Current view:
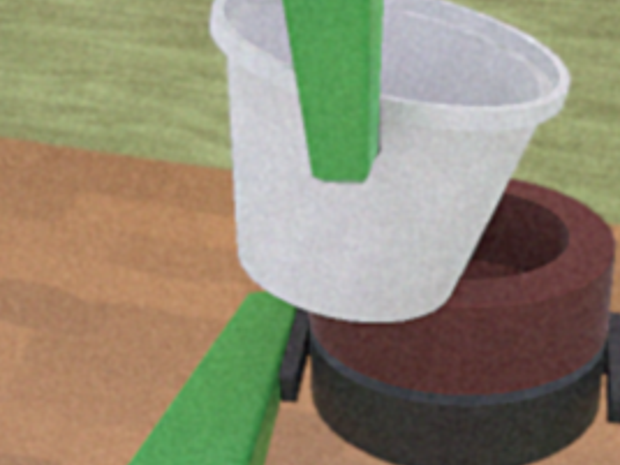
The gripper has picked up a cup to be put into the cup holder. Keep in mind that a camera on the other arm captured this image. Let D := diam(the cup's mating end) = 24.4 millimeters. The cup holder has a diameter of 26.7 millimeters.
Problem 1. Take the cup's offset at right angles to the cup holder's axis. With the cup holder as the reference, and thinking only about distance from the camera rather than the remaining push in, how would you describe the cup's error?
Closer to the camera than the target
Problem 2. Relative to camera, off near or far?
Near
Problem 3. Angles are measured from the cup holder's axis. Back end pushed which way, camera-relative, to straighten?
Away from the camera.
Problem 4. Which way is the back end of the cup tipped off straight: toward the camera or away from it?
The back end is tipped toward the camera.
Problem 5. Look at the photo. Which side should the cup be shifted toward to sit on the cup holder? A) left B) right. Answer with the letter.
B
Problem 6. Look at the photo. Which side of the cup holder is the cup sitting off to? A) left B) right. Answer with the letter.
A
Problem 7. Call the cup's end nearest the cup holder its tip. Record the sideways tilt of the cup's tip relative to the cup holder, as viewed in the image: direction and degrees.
Left, 11°
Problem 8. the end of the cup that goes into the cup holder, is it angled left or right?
left
